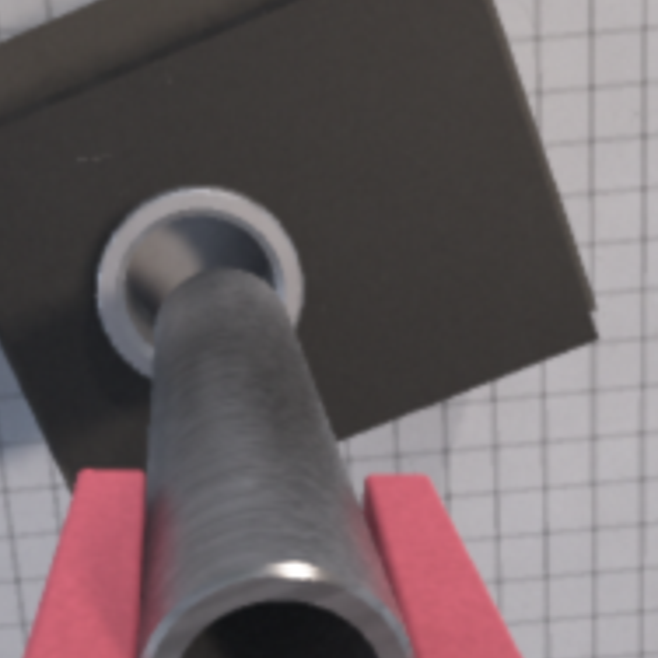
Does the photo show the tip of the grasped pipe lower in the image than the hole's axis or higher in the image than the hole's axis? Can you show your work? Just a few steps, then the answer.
Leading end at (222,335), hole at (200,292)
Gap along the axis ≈ 8.7 mm
Pushed straight in, it lands at (219,318)
Its miss has a component of 25.4 px down in the image
Scale that way ≈ 7.71 px/mm
Offset = 25.4 / 7.71 = 3.3 mm
Answer: lower
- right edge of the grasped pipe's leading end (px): (291,335)
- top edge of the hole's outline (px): (200,217)
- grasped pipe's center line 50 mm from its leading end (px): (246,488)
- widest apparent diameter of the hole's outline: 152 px
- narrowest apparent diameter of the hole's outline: 148 px
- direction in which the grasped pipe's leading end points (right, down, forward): [-0.02, -0.27, 0.96]
